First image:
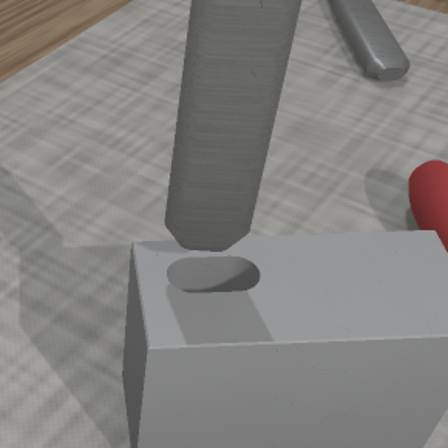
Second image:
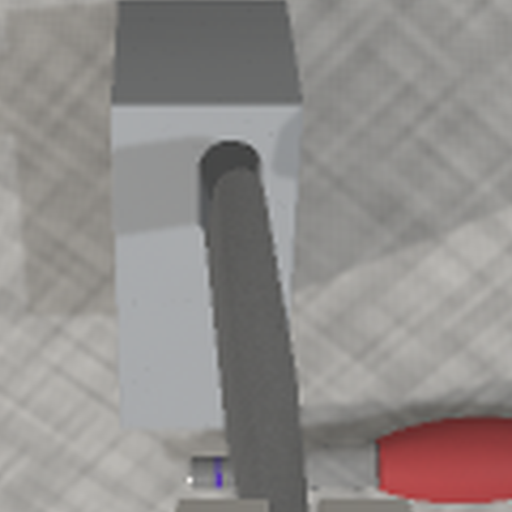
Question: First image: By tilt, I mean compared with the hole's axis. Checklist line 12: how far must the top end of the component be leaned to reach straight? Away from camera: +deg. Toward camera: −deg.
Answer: -2.2°

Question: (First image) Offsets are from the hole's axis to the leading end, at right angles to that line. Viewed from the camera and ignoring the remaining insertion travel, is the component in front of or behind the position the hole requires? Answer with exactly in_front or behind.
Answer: in_front

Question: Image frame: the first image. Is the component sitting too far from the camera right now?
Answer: No

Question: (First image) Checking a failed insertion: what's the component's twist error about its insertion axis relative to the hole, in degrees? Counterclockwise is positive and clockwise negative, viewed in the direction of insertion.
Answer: -8.6°

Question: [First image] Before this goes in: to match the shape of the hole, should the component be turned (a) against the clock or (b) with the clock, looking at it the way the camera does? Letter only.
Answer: a

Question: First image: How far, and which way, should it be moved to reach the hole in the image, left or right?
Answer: 3 mm right

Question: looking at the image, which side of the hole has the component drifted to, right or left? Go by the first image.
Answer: left

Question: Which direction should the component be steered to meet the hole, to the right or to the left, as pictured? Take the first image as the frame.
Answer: It should be steered to the right.
